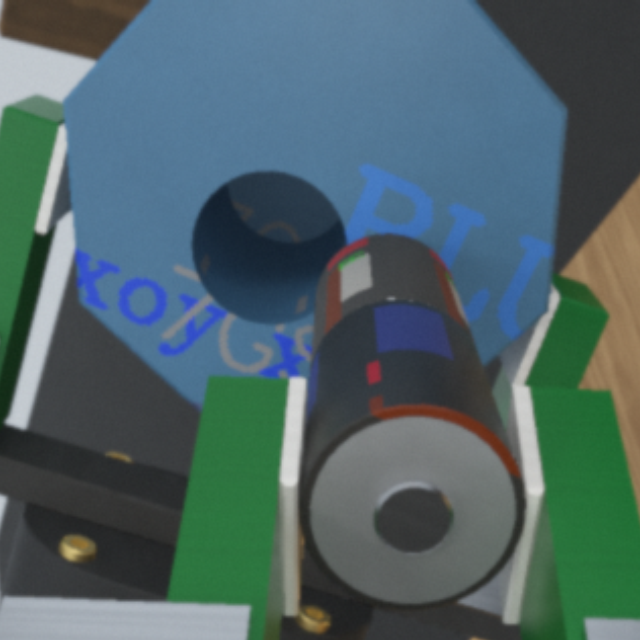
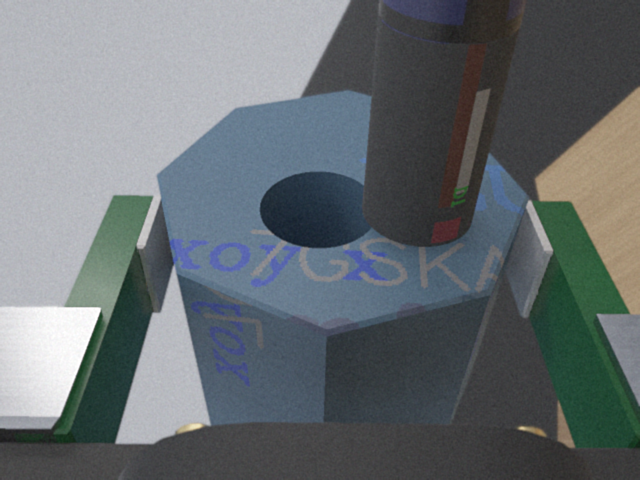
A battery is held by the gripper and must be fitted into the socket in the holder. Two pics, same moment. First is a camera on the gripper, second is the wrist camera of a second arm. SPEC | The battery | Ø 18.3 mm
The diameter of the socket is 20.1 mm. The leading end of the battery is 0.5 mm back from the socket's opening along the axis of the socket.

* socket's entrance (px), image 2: [318, 207]
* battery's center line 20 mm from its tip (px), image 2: [434, 104]

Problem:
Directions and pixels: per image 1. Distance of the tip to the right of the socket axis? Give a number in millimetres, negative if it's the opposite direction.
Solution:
15.6

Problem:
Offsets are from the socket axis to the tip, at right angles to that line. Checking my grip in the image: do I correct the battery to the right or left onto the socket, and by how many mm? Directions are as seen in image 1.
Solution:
Left, 15.6 mm
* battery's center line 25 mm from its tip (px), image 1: [393, 361]
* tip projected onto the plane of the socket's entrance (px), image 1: [385, 301]

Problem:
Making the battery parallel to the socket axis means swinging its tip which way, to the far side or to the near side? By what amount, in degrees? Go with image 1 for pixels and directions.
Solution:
2.2° to the near side
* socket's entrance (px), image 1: [269, 249]
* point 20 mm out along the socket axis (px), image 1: [256, 295]

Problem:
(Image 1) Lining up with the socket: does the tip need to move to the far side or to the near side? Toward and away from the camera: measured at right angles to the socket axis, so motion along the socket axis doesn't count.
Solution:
near side

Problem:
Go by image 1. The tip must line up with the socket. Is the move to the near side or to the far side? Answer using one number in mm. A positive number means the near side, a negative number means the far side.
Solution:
5.1
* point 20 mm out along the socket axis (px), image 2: [320, 102]
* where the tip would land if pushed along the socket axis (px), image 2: [416, 214]

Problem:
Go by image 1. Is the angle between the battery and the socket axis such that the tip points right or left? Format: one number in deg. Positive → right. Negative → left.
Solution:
-0.9
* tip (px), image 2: [416, 212]
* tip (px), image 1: [385, 302]
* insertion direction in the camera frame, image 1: [0.02, -0.43, 0.90]

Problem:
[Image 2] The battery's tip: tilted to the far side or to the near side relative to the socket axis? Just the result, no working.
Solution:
near side

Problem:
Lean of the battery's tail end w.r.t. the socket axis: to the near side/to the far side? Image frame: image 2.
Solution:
far side
